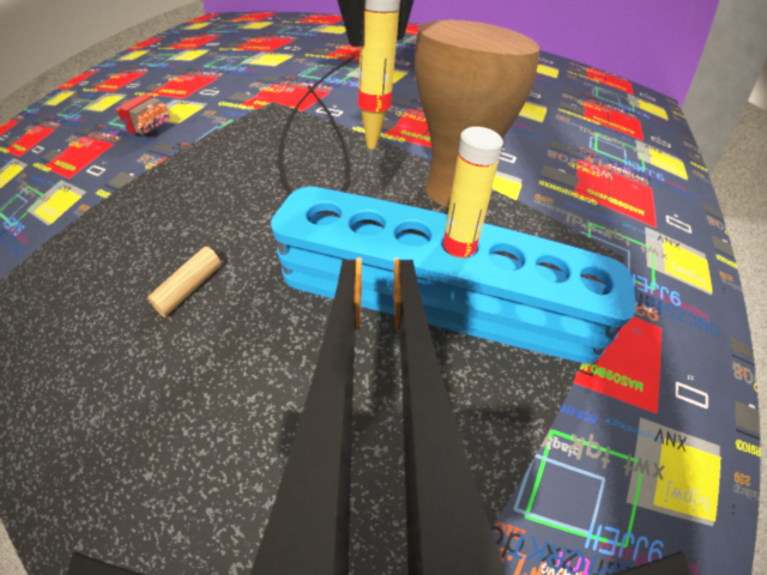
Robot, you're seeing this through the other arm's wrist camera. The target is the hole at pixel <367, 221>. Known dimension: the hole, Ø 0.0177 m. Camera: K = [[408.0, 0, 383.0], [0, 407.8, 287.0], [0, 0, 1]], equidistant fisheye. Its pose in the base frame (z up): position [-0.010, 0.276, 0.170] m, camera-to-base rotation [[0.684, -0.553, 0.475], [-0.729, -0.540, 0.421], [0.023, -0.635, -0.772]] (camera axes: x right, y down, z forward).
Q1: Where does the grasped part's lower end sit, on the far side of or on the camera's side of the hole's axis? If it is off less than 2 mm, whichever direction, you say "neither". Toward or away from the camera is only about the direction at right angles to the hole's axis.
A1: Far side

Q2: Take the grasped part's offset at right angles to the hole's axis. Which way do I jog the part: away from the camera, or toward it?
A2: toward

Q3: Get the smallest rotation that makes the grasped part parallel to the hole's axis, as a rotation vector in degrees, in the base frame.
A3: [-2, -2, 0]

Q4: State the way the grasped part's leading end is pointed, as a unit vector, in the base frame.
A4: [-0.03, 0.03, -1.00]

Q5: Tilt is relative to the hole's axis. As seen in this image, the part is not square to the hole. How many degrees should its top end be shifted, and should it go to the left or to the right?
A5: 3 degrees, to the left

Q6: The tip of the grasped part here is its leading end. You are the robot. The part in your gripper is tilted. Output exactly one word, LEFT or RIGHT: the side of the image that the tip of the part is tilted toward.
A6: LEFT

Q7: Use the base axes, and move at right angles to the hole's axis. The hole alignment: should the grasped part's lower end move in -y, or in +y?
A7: -y

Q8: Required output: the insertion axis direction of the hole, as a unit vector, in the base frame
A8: [0.00, 0.00, -1.00]

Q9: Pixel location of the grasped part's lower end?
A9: [370, 159]

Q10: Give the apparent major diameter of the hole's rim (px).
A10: 36

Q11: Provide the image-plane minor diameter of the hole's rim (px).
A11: 24

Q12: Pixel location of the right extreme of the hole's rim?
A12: [385, 221]

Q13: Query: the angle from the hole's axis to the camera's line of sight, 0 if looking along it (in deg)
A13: 49

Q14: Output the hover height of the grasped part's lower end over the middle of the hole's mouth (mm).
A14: 10.3

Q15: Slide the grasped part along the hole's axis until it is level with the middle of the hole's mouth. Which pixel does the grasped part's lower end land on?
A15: [370, 175]

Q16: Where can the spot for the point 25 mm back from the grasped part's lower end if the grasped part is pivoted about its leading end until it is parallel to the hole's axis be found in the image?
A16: [371, 118]
